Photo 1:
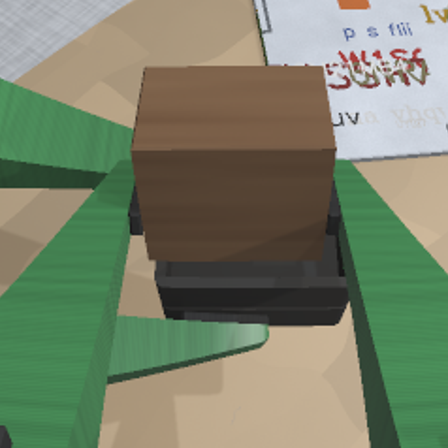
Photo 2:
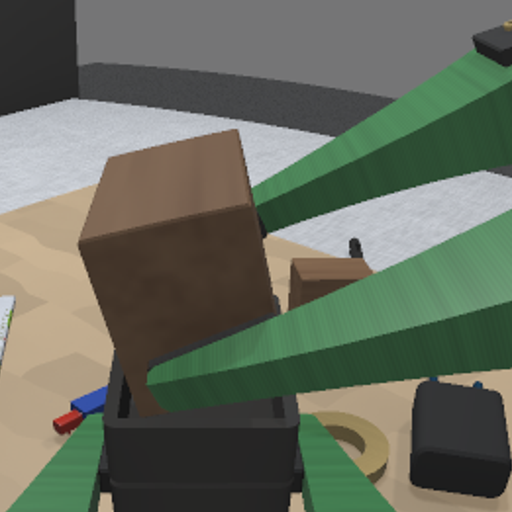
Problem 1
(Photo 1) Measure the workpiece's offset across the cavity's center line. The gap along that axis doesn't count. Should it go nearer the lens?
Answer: No
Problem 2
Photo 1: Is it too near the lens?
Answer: Yes
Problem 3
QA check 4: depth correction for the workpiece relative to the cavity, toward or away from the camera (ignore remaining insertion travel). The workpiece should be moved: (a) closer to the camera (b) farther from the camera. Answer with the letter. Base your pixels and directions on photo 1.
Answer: b
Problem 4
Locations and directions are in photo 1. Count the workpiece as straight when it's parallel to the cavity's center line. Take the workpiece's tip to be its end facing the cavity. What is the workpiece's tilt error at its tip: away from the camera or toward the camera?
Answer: The tip is off by 13° toward the camera.
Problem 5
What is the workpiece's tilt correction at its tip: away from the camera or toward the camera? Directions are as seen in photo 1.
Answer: The tip needs 13° away from the camera.
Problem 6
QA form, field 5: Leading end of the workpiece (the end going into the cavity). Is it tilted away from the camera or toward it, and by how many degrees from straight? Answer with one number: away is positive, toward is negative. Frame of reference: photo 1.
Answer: -13°
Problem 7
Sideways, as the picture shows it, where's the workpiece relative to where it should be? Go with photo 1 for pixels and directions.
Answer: Too far left
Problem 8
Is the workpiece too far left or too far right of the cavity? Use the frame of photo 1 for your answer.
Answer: left
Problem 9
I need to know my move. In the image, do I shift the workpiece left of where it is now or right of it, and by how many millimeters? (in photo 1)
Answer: Right of it, 5 mm
